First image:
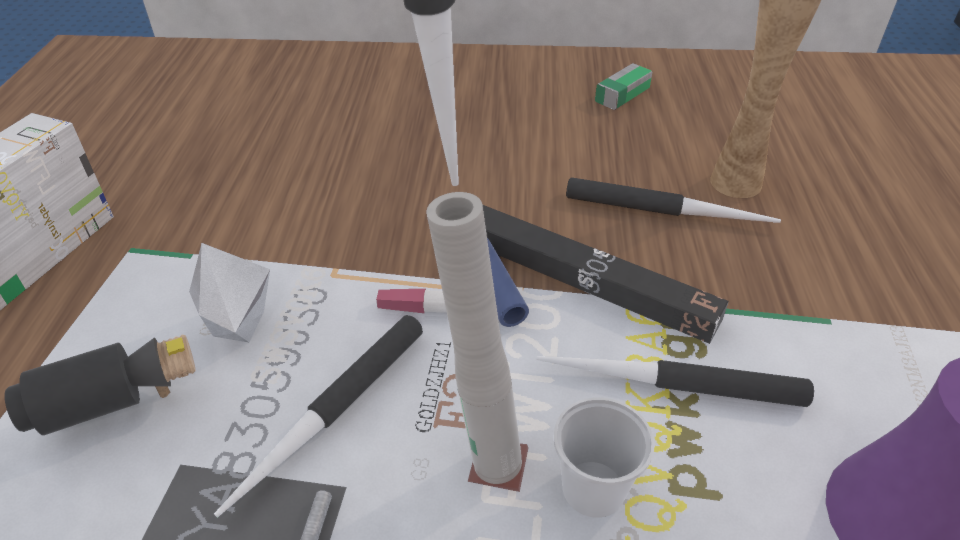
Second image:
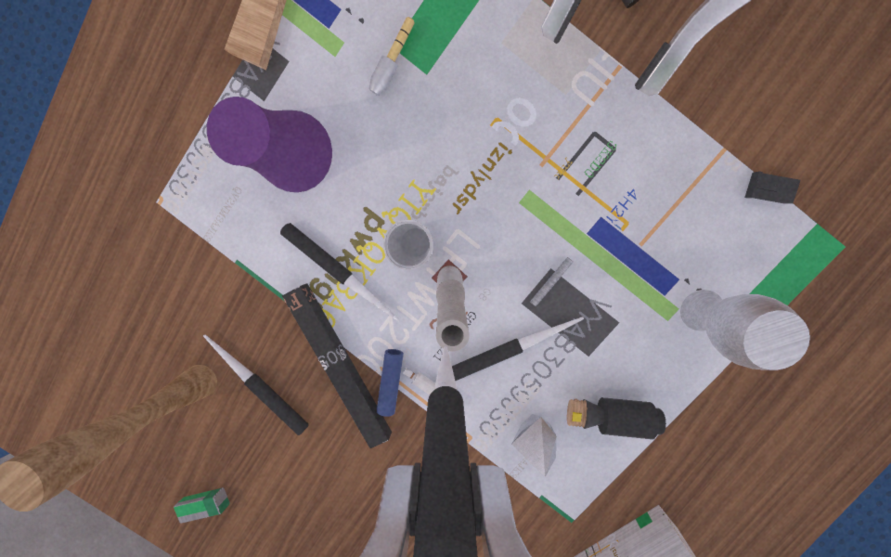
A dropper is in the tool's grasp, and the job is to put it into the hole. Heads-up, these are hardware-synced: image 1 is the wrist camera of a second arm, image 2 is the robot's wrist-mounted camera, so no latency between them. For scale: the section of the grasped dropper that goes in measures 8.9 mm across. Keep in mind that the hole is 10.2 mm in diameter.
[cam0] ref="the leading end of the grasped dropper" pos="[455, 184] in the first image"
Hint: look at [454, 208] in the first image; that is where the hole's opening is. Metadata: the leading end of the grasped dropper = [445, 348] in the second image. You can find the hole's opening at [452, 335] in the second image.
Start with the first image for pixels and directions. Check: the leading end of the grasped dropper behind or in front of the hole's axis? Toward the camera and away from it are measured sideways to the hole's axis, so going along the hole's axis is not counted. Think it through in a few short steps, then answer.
The first image: tip at [455, 184], hole at [454, 208]
The second image: tip at [445, 348], hole at [452, 335]
Let g be the gap along the axis, d the offset away from the first image's camera, and s the offset to the right in the first image
s ≈ 1.3 mm
In the first image it looks 6.5 mm out along the axis: 0.81 g + 0.59 d = 6.5
In the second image it looks 5.4 mm out along the axis: 0.36 g + 0.85 d - 0.39 s = 5.4
Solving: g = 4.3 mm, d = 5.1 mm
So: behind
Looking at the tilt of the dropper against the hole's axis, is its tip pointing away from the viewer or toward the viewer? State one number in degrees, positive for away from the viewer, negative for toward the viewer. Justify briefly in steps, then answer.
If it were straight, the dropper would be seen about 56° from end-on
It's seen about 53° from end-on
Its rear end leans 56 - 53 = 3° toward the viewer, so its tip points away from the viewer
So: 3
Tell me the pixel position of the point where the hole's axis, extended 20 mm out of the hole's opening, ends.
[443, 144]
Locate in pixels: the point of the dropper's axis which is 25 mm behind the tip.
[443, 102]
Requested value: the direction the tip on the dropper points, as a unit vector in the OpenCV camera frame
[0.09, 0.71, 0.69]
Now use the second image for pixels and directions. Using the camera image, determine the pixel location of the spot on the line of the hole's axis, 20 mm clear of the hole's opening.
[453, 353]
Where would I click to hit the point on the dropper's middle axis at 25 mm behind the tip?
[445, 370]
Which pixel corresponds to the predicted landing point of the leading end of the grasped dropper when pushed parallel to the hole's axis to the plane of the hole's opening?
[445, 344]
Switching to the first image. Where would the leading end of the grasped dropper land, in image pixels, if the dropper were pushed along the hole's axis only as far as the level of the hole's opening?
[457, 196]
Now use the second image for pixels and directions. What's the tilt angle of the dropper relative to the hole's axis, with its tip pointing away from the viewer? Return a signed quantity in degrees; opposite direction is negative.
3
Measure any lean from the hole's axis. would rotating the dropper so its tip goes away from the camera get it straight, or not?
no
